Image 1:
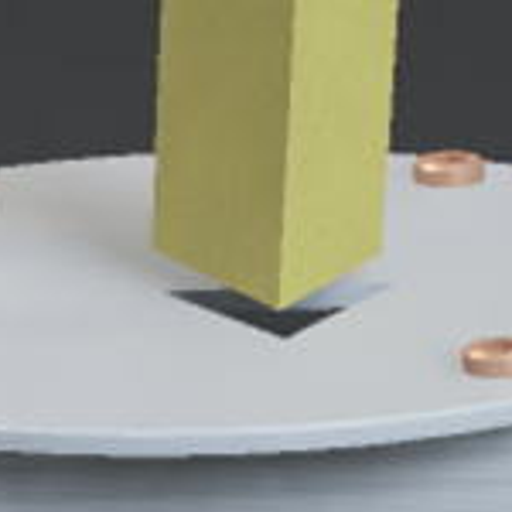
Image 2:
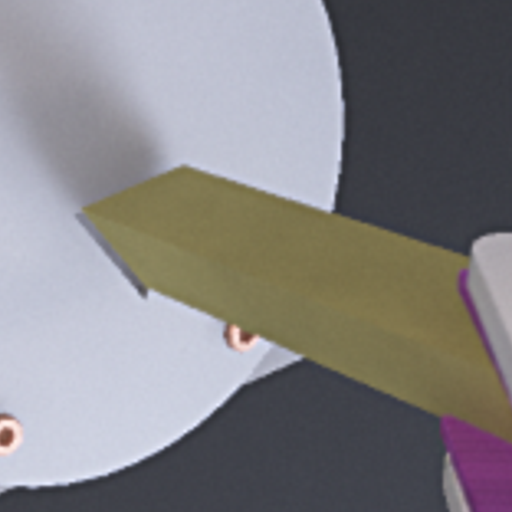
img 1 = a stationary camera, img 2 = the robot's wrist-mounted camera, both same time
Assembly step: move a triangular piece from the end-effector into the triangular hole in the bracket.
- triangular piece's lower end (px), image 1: (270, 270)
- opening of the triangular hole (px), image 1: (280, 304)
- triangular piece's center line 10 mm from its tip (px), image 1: (276, 147)
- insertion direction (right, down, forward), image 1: [0.04, 0.91, 0.40]
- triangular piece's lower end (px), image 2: (137, 220)
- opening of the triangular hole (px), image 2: (135, 230)
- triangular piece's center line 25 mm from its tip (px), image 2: (258, 267)
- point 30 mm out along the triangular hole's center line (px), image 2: (267, 283)
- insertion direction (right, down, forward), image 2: [-0.52, -0.29, 0.81]
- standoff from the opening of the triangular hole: 2.2 mm
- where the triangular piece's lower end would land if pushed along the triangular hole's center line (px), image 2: (129, 217)
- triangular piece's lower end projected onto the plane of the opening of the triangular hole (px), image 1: (270, 297)
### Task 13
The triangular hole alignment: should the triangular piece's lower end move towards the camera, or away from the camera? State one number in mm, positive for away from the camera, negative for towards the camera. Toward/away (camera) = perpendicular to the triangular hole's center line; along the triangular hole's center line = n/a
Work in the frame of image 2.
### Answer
1.8
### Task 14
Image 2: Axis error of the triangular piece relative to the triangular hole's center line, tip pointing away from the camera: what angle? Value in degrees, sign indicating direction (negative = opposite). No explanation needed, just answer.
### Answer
-5
